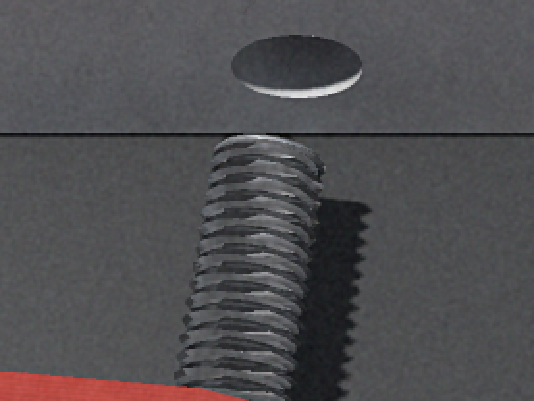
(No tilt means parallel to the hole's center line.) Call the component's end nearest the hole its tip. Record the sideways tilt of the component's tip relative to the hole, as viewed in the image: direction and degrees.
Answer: Right, 7°
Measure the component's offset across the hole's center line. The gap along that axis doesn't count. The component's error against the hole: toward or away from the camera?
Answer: Away
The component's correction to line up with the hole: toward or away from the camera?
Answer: Toward
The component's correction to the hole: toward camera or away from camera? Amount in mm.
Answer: Toward camera, 2 mm.
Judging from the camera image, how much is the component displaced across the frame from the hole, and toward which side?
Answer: 2 mm toward the left
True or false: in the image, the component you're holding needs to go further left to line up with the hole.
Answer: False
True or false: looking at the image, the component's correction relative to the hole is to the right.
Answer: True
